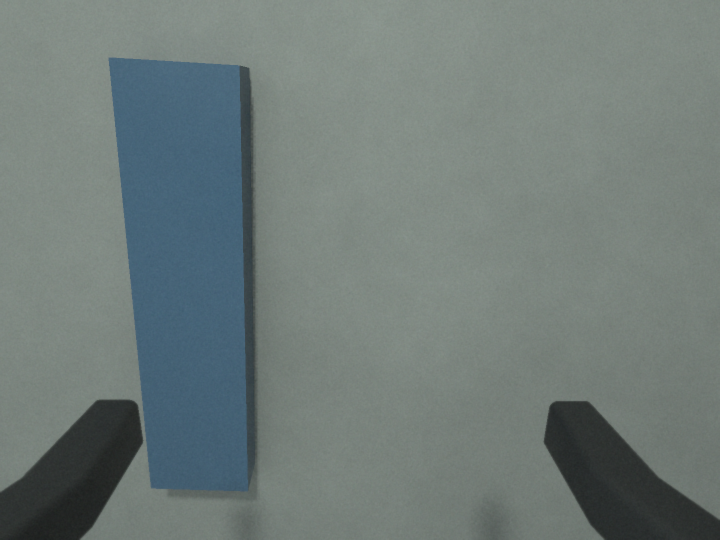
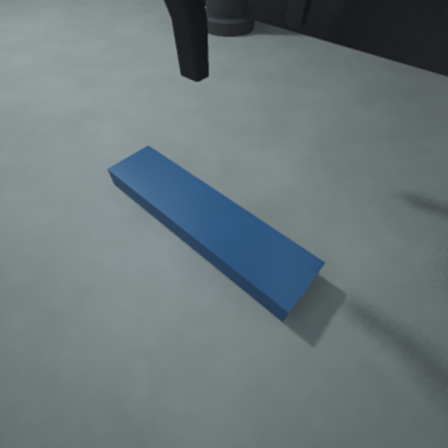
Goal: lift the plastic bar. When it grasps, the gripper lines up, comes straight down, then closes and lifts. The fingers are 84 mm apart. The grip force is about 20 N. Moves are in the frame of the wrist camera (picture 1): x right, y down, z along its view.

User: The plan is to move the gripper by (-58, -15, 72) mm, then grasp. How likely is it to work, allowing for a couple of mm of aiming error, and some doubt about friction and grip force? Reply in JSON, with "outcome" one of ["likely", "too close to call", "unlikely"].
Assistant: {"outcome": "unlikely"}

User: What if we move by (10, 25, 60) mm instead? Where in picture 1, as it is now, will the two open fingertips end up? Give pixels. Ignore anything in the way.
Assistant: (252, 444) and (510, 444)

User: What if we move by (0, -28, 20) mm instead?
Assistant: (175, 284) and (517, 287)
